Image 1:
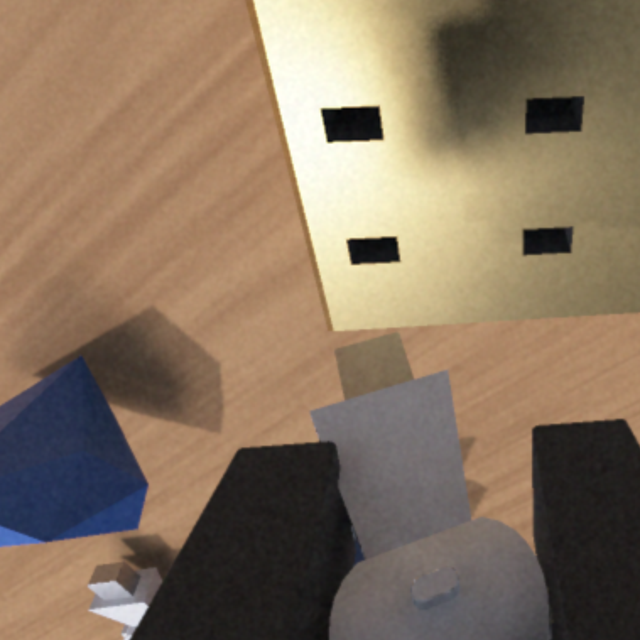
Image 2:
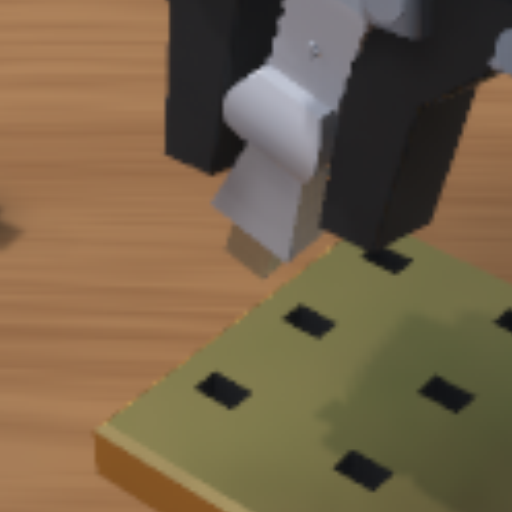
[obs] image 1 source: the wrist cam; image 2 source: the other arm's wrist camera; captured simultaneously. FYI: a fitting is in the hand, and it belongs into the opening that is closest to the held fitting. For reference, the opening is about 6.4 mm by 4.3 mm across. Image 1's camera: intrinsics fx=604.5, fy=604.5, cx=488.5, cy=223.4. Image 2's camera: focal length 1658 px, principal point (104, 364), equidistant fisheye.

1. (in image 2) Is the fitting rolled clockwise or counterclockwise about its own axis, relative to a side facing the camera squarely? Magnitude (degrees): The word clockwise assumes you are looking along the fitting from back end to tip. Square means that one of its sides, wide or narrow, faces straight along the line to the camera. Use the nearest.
Can't tell exactly from this view: somewhere between 33° clockwise and 3° clockwise. I'd look again from closer, or from another side.
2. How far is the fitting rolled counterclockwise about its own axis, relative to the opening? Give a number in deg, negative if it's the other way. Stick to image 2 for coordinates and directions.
1
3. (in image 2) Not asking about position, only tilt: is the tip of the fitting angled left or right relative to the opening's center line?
Left
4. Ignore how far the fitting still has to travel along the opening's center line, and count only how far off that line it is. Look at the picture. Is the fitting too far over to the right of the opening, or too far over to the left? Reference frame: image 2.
right
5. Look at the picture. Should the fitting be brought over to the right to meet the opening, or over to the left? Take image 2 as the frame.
left
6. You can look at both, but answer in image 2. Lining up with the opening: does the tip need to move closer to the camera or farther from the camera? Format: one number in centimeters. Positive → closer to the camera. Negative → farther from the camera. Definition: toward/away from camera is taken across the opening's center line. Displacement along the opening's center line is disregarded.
0.2
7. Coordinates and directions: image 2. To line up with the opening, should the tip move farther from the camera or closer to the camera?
Closer
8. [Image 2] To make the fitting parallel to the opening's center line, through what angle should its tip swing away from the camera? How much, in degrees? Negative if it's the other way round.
-12
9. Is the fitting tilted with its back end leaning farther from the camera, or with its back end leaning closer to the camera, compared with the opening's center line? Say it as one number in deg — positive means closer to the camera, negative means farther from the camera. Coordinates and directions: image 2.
12
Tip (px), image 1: (369, 353)
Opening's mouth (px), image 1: (373, 250)
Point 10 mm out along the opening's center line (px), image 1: (366, 306)
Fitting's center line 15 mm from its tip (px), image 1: (407, 496)
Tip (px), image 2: (254, 257)
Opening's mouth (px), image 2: (223, 390)
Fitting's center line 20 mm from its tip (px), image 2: (291, 144)
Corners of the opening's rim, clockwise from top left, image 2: (193, 388), (215, 370), (253, 392), (231, 410)
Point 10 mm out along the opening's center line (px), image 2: (223, 331)
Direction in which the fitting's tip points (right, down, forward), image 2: [-0.13, 0.58, 0.81]
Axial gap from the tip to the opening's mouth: 2.0 cm
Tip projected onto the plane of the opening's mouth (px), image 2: (252, 381)
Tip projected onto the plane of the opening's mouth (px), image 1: (384, 226)
